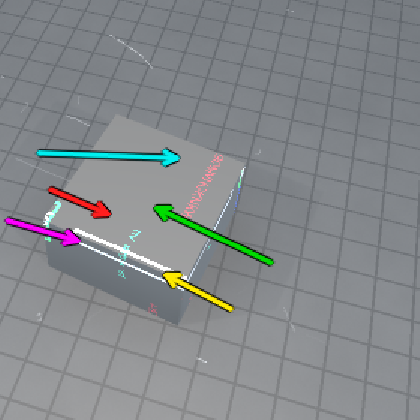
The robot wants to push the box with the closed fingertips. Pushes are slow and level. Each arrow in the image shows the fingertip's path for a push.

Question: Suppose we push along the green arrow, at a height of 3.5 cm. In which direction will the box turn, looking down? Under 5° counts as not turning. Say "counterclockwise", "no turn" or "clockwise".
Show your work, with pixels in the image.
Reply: The push goes from (271, 262) to (157, 207).
In the image, it goes mostly left.
The center of mass is at (146, 215). Projected to the push's height, it's at (146, 202).
The push's line passes through the center of mass.
Pushing left, through the center of mass, slides it with almost no turn.
Answer: no turn
